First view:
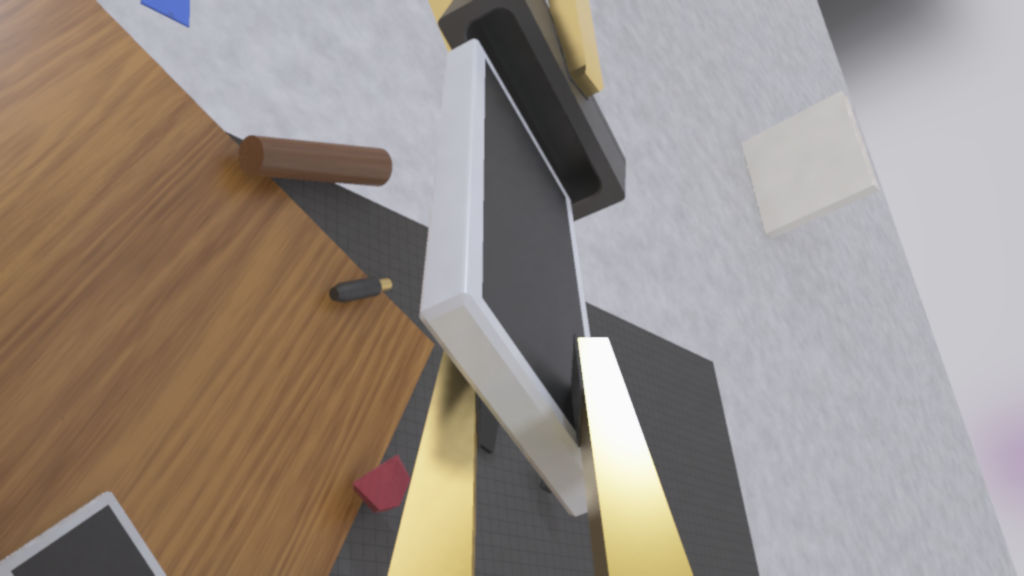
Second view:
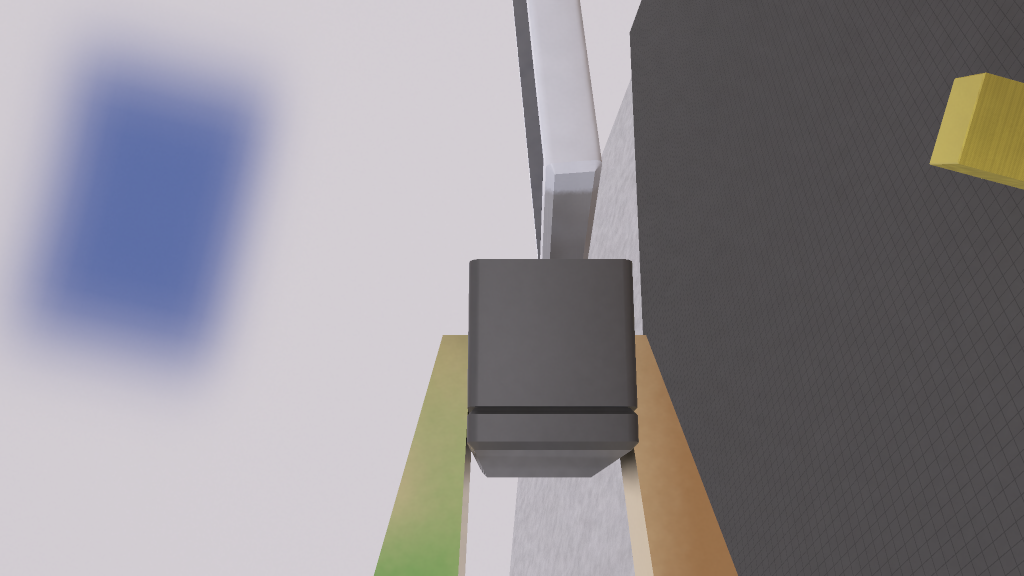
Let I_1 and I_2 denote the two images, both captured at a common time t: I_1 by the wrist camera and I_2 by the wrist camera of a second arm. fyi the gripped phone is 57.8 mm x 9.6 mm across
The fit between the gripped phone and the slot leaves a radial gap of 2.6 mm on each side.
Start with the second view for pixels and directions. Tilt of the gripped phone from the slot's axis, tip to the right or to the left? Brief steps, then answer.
Tip at (567, 244)
50 mm back along its center line: (544, 38)
If it were straight, that would be at (563, 19)
The difference has a component of 19.7 px to the left
At about 4.65 px/mm, that's 19.7 / 4.65 = 4.2 mm
Its tail end leans asin(4.2 / 50) = 5° that way, so its tip points to the right
Answer: right
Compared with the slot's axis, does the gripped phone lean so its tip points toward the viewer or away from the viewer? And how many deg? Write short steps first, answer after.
Tip at (567, 244)
50 mm back along its center line: (544, 38)
If it were straight, that would be at (563, 19)
The difference has a component of 16.6 px away from the viewer
At about 2.52 px/mm, that's 16.6 / 2.52 = 6.6 mm
Its tail end leans asin(6.6 / 50) = 8° that way, so its tip points toward the viewer
Answer: toward, 8 degrees
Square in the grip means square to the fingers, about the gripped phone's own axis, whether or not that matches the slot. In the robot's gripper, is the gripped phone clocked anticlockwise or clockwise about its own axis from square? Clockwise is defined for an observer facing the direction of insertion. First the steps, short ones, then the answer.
Across its tip, its midline runs from (550, 245) to (585, 242)
Square in the fingers, that would run from (552, 248) to (583, 239)
So it's rolled about 29° anticlockwise
Answer: anticlockwise
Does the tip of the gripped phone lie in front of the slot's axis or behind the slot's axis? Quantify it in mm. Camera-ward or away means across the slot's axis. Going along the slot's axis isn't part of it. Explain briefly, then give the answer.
The second view: tip at (567, 244), slot at (543, 314)
The first view: tip at (511, 130), slot at (535, 113)
Let g be the gap along the axis, d the offset away from the second view's camera, and s the offset to the right in the second view
s ≈ 5.0 mm
In the second view it looks 13.8 mm out along the axis: 0.97 g - 0.23 d = 13.8
In the first view it looks 6.3 mm out along the axis: 0.35 g + 0.73 d + 0.59 s = 6.3
Solving: g = 13.8 mm, d = -2.0 mm
Answer: in front, 2.0 mm
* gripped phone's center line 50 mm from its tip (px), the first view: (516, 222)
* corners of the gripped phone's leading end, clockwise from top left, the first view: (452, 54), (474, 42), (565, 199), (545, 208)
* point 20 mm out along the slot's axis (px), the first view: (528, 138)
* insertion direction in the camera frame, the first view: [0.11, -0.51, 0.85]
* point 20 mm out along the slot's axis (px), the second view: (542, 217)
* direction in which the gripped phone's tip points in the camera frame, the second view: [0.08, 0.92, -0.39]
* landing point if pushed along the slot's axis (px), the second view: (569, 311)
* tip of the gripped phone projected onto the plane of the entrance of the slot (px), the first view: (517, 113)
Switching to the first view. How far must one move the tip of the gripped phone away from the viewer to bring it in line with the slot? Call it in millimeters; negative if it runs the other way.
-1.7
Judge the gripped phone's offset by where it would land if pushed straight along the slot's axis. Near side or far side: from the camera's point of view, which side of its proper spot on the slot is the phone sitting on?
Far side
